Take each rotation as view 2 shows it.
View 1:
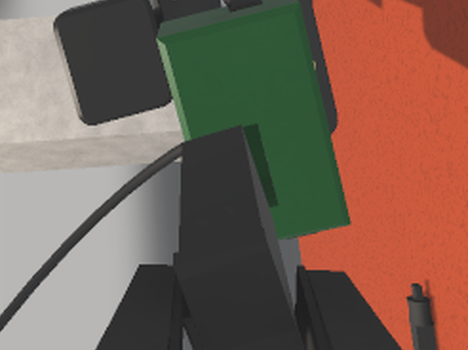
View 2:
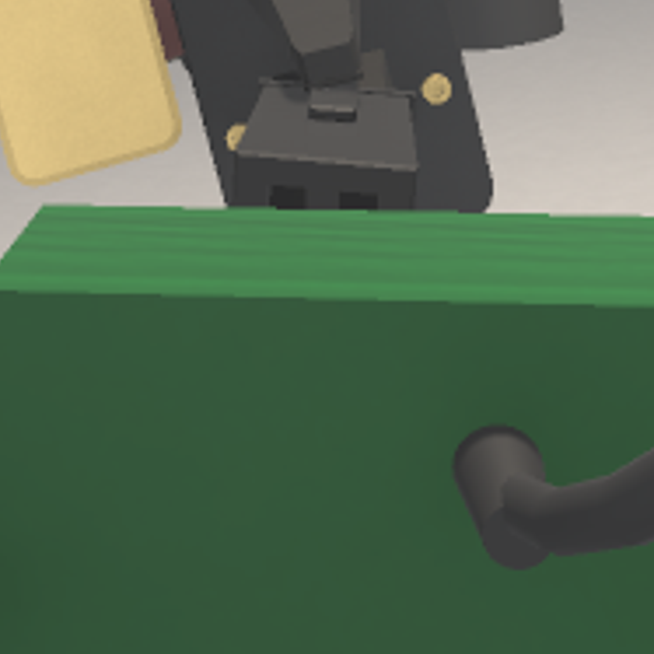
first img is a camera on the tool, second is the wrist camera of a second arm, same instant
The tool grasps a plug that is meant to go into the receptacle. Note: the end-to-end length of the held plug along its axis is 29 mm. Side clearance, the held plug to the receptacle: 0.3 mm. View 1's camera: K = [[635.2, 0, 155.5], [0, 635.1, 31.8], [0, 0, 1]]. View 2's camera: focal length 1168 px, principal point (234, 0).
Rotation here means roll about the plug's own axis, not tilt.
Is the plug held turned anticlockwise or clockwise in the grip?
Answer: Clockwise
